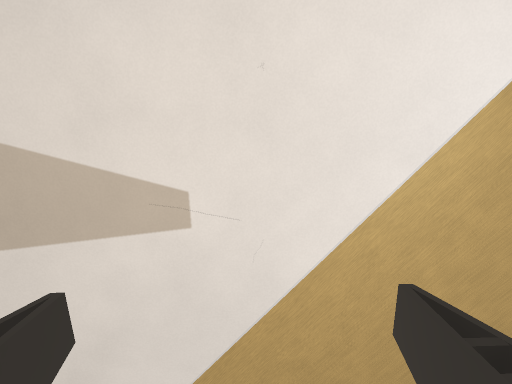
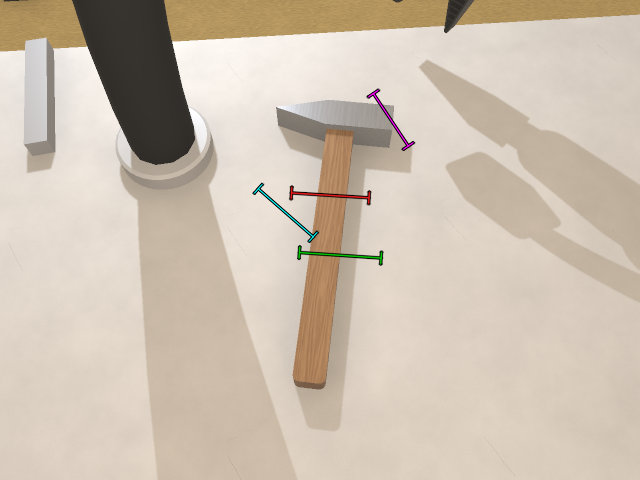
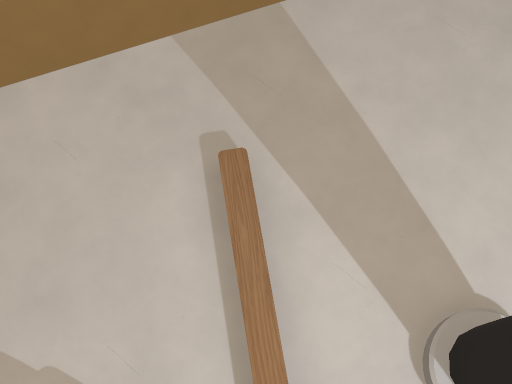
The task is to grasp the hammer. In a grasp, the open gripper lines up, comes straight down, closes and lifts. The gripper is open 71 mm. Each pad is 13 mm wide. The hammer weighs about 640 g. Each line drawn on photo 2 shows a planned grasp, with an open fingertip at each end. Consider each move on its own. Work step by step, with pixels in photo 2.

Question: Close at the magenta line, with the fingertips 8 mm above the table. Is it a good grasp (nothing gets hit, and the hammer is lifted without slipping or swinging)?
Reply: Open fingertips: [373, 93] and [408, 145]
Way in: clear.
The fingers overlap it by 20 mm from their tips.
They meet a corner or a slope.
That's too steep for friction to hold.
Answer: No

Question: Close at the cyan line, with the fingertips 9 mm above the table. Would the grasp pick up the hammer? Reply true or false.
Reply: Open fingertips: [258, 188] and [313, 236]
Way in: a finger hits the hammer at [319, 226].
Answer: false
